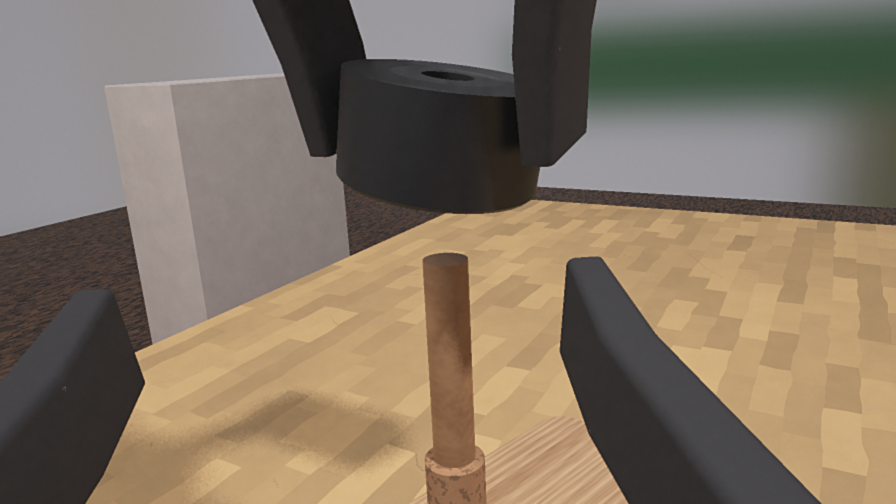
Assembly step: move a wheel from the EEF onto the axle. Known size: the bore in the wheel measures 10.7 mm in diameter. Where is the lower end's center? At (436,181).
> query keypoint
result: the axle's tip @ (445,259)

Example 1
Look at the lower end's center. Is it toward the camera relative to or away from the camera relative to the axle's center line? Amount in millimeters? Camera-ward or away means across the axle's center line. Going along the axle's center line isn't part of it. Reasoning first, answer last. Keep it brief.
Lower end at (436,181), axle at (445,259)
Gap along the axis ≈ 16.4 mm
Pushed straight on, it lands at (440,256)
Its miss has a component of 2.6 px away from the camera
Scale that way ≈ 1.38 px/mm
Offset = 2.6 / 1.38 = 1.9 mm
Final answer: Away, 1.9 mm
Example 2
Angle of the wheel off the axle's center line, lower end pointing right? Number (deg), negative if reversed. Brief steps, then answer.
Lower end at (436,181)
20 mm back along its center line: (447,83)
If it were straight, that would be at (431,81)
The difference has a component of 15.7 px right
At about 5.08 px/mm, that's 15.7 / 5.08 = 3.1 mm
Its upper end leans asin(3.1 / 20) = 9° that way, so its lower end points left
Final answer: -9
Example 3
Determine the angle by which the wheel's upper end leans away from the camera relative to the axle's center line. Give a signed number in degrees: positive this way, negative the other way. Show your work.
If it were straight, the wheel would be seen about 79° from end-on
It's seen about 74° from end-on
Its upper end leans 79 - 74 = 5° toward the camera, so its lower end points away from the camera
Final answer: -5
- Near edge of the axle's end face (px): (445,266)
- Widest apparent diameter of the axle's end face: 46 px
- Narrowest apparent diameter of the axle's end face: 14 px
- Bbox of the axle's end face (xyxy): [422, 252, 468, 266]
